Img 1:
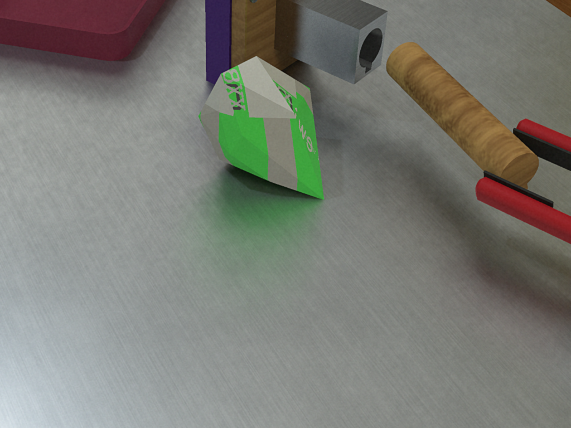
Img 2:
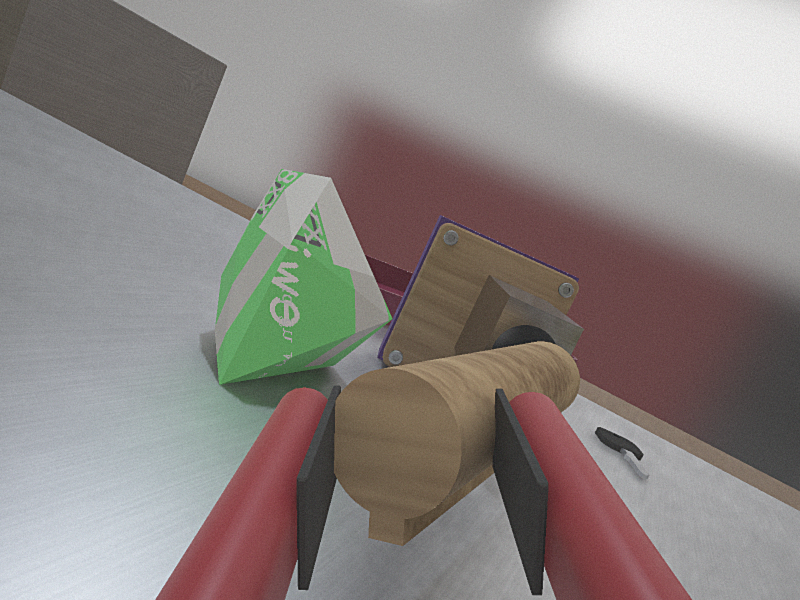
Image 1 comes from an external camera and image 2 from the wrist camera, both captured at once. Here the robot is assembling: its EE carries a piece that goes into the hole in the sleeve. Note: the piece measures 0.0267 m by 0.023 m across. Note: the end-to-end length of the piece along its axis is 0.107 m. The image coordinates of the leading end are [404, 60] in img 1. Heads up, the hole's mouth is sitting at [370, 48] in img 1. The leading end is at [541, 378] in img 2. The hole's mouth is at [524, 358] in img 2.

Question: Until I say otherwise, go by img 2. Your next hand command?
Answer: Tilt the piece's back end 24° right and 10° down in the image, pivoting on its leading end. Turn it 23° clockwise, as seen from its back end. Shift the piece 1.6 mm left and 1.0 mm up in the image. Then slide it straight in.
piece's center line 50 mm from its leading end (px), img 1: [453, 109]
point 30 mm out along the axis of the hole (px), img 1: [416, 67]
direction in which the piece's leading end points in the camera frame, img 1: [-0.44, -0.61, 0.66]
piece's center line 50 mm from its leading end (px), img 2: [495, 398]
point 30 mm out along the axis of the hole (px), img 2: [542, 384]
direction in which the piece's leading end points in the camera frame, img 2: [0.42, 0.02, 0.91]
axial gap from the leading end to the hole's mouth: 20.9 mm
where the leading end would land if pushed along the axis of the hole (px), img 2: [528, 361]
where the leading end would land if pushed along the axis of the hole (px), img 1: [372, 47]
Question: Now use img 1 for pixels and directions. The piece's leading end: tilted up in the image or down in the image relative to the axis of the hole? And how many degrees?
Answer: up, 15°
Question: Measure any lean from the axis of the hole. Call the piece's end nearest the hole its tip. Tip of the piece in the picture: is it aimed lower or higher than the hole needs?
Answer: higher
